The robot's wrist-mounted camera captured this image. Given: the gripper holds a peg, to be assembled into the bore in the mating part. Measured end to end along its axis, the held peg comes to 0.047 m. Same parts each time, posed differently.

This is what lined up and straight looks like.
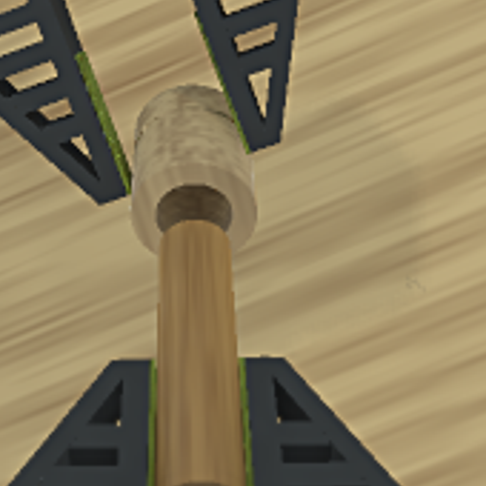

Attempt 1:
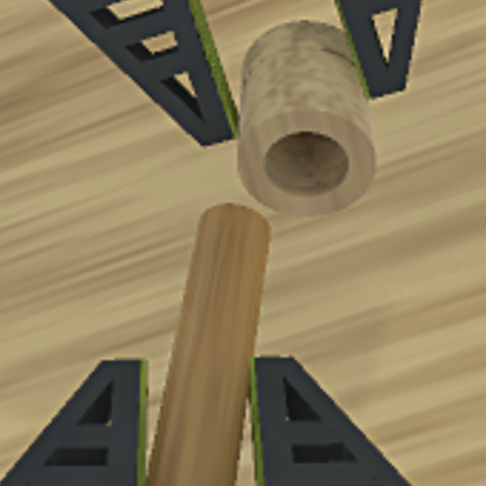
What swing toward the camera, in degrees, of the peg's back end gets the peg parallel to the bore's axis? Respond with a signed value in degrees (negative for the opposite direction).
5
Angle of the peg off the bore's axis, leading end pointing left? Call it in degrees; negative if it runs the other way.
-5
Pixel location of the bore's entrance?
[306, 165]
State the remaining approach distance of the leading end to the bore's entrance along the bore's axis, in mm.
2.3 mm

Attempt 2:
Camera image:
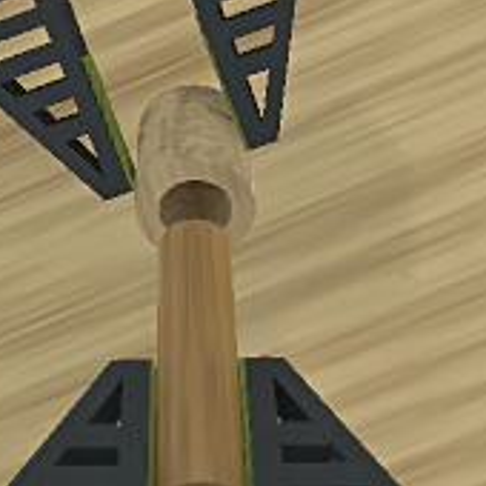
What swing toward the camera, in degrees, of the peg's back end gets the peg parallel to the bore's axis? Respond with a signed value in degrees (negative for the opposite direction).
0
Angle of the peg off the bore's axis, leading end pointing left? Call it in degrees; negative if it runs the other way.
0
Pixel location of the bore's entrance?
[195, 210]
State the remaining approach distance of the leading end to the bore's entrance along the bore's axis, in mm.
14.8 mm
